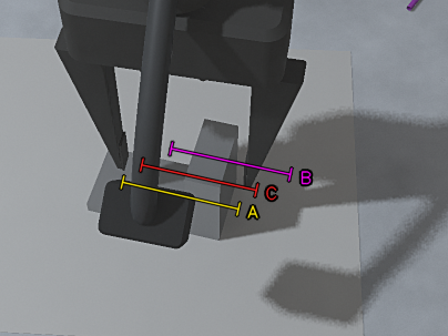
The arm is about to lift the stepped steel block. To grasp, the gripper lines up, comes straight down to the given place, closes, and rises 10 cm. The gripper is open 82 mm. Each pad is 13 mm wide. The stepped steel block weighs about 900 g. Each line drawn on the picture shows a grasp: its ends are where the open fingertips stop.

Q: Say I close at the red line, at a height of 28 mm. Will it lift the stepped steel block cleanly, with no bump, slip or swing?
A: Yes.
